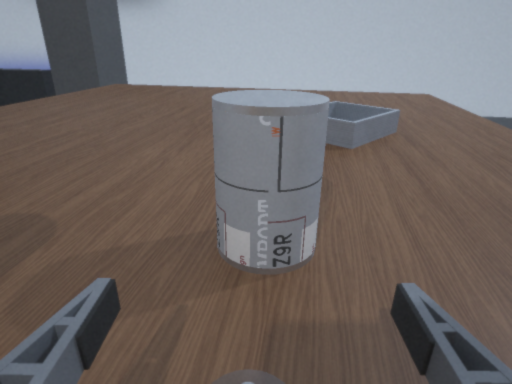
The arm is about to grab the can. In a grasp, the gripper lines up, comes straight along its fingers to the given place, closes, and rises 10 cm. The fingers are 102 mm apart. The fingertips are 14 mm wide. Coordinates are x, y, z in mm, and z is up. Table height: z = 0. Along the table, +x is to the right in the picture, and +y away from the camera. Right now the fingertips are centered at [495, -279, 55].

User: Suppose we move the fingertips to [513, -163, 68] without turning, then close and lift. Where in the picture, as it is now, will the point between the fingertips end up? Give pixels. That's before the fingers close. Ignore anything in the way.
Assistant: [282, 162]

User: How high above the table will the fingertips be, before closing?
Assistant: 68 mm

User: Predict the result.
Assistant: It's held firmly, and lifts cleanly.

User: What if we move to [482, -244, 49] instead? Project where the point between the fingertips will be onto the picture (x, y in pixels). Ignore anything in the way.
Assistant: [228, 253]

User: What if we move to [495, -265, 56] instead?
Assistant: [255, 269]
